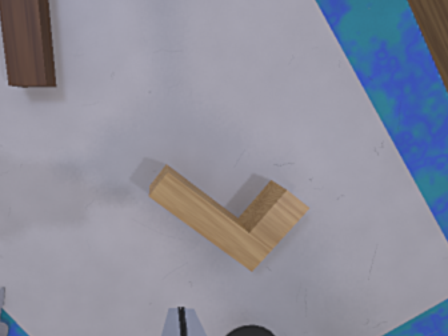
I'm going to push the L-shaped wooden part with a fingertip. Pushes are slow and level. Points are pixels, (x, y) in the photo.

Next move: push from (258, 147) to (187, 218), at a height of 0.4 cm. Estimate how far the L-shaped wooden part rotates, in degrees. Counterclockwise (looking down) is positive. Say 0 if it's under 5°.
36
